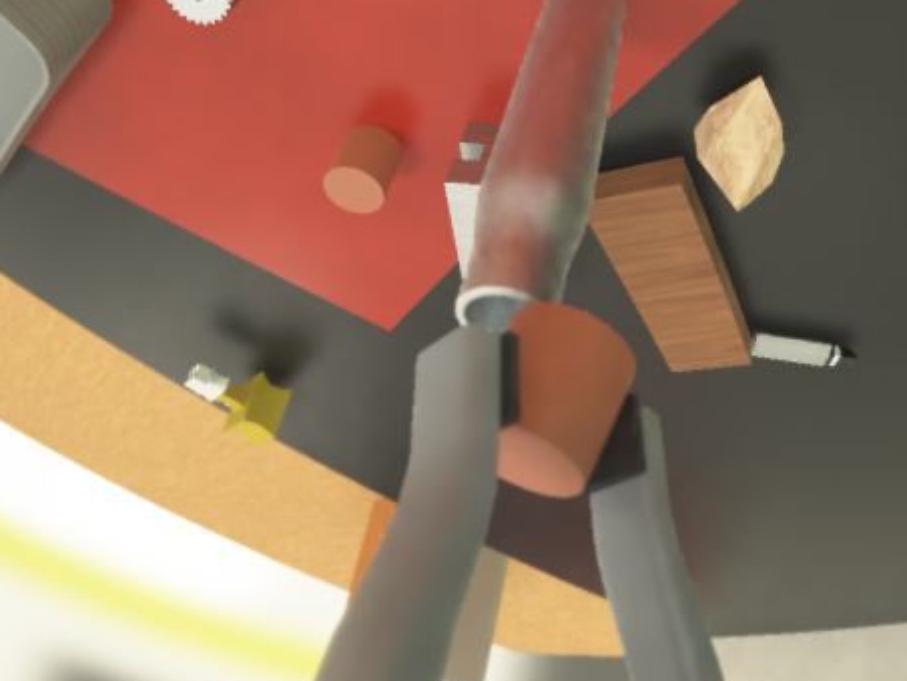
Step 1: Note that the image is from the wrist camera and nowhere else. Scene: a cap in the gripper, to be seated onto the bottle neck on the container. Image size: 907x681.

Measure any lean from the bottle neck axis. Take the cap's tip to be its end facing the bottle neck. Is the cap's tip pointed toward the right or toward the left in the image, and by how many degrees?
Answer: Toward the right, 14°
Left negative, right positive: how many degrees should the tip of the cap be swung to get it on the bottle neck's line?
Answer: -14°
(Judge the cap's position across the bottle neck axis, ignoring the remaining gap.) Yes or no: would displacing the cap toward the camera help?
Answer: No
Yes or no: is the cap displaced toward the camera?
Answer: Yes
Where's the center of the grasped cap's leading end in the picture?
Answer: (573, 346)
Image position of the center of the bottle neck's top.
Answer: (504, 320)
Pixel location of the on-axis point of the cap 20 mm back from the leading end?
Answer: (522, 446)
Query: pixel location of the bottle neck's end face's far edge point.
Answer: (501, 347)
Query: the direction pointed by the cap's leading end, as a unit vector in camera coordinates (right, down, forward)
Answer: [0.41, -0.77, 0.50]
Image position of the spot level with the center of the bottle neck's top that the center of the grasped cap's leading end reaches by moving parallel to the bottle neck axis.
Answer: (577, 326)
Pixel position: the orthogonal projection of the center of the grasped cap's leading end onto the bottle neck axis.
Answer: (499, 341)
